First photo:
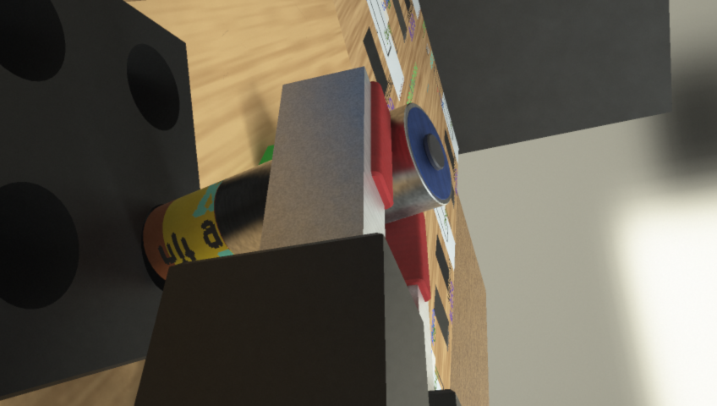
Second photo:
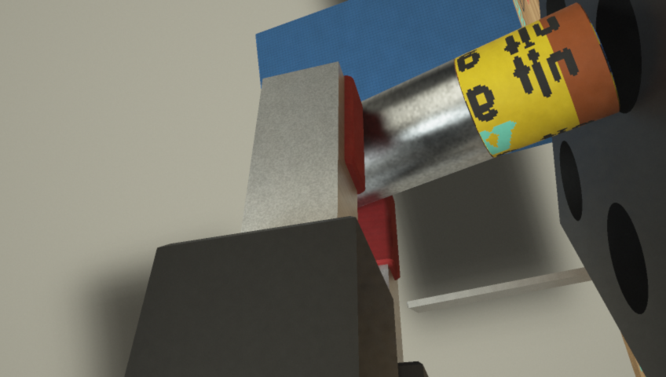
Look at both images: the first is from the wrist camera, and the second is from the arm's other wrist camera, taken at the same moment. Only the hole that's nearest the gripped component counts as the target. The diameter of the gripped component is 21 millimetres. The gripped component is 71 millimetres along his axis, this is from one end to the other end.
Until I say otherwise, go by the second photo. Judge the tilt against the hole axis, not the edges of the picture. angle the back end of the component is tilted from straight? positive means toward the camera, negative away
-9°

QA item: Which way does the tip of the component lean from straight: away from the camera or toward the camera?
The tip leans 9° toward the camera.

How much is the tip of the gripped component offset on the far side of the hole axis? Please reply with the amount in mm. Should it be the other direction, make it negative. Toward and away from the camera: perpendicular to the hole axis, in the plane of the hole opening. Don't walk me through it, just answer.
0.7

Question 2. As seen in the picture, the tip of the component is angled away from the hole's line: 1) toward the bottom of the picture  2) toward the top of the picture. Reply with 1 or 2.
2
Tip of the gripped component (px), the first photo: (176, 244)
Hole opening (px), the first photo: (169, 248)
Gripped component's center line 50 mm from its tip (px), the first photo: (344, 184)
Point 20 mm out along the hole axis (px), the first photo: (241, 236)
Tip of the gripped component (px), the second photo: (599, 57)
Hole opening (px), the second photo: (616, 49)
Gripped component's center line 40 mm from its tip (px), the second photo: (397, 139)
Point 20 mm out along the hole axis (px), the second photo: (499, 73)
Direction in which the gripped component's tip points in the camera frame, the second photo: [0.85, -0.33, -0.41]
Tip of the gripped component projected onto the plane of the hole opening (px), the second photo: (615, 53)
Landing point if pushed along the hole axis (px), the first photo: (167, 246)

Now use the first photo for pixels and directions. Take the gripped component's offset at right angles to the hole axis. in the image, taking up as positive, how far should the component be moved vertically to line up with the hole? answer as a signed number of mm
-0.6 mm

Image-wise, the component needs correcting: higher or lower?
Lower
